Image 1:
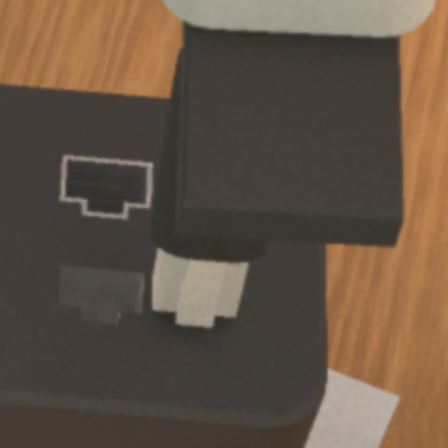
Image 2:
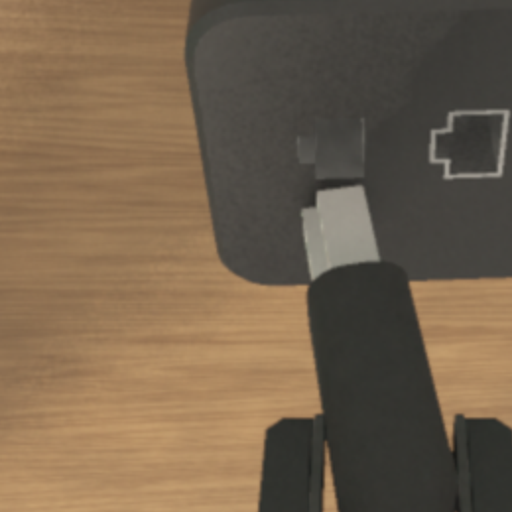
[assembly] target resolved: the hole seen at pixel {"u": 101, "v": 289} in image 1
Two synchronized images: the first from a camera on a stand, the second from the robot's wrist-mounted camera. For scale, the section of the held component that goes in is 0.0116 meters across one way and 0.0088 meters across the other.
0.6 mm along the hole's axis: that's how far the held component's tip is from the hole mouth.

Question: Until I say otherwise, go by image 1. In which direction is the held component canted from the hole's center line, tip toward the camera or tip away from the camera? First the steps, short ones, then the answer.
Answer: Tip at [193, 296]
10 mm back along its center line: [203, 250]
If it were straight, that would be at [204, 258]
The difference has a component of 7.8 px away from the camera
At about 5.95 px/mm, that's 7.8 / 5.95 = 1.3 mm
Its back end leans asin(1.3 / 10) = 7° that way, so its tip points toward the camera
Answer: toward

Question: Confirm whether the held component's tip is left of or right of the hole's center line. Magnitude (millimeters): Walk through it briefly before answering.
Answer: Tip at [193, 296], hole at [101, 289]
Gap along the axis ≈ 0.6 mm
Pushed straight in, it lands at [193, 299]
Its miss has a component of 91.7 px right
Scale that way ≈ 7.1 px/mm
Offset = 91.7 / 7.1 = 12.9 mm
Answer: 12.9 mm right
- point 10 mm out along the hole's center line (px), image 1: [109, 250]
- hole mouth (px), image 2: [339, 149]
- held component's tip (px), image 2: [340, 214]
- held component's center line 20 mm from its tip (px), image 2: [363, 329]
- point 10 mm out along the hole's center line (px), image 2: [340, 204]
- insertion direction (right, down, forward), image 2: [-0.05, -0.67, 0.74]
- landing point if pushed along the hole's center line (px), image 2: [340, 210]
